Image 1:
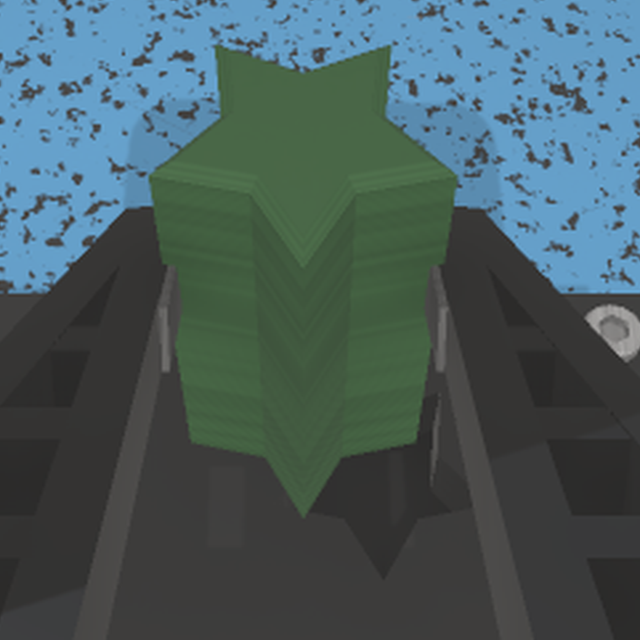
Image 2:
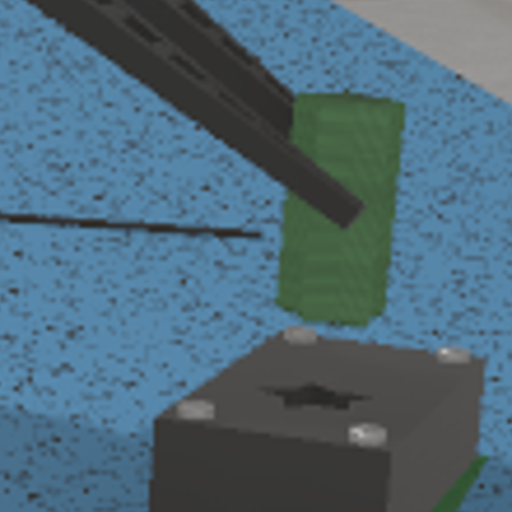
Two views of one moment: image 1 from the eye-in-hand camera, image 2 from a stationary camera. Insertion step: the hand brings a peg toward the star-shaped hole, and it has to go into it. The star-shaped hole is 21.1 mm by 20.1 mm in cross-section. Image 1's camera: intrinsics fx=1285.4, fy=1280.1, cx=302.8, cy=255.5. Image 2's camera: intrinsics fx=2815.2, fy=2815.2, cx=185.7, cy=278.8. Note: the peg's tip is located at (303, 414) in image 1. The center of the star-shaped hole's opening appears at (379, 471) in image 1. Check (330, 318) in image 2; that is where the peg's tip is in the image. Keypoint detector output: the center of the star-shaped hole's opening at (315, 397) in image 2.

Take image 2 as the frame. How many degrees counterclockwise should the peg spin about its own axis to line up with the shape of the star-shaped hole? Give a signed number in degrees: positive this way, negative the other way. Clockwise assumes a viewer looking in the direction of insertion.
0
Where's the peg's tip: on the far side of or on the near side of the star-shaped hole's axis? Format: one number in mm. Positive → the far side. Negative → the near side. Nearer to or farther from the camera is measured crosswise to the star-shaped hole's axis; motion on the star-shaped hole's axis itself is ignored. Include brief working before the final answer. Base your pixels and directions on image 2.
Image 2: leading end at (330, 318), star-shaped hole at (315, 397)
Image 1: leading end at (303, 414), star-shaped hole at (379, 471)
Let g be the gap along the axis, d the offset away from image 2's camera, and s the offset to the right in image 2
s ≈ 1.5 mm
In image 2 it looks 14.3 mm out along the axis: 0.97 g + 0.23 d = 14.3
In image 1 it looks -7.4 mm across the axis (right is positive): -0.93 d - 0.36 s = -7.4
Solving: g = 13.0 mm, d = 7.4 mm
Answer: 7.4
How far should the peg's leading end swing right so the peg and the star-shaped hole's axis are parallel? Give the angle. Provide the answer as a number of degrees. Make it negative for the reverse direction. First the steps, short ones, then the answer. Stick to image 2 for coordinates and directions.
Leading end at (330, 318)
30 mm back along its center line: (347, 152)
If it were straight, that would be at (344, 152)
The difference has a component of 2.7 px right
At about 5.66 px/mm, that's 2.7 / 5.66 = 0.5 mm
Its tail end leans asin(0.5 / 30) = 1° that way, so its leading end points left
Answer: 1
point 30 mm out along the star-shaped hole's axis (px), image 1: (398, 315)
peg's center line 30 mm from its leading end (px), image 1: (303, 218)
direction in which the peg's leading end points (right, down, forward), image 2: [-0.09, 0.98, 0.20]
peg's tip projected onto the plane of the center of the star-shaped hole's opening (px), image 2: (324, 388)
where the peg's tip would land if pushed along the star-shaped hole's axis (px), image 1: (303, 474)
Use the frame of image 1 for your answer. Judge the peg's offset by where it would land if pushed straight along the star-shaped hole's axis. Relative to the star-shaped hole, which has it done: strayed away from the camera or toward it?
toward
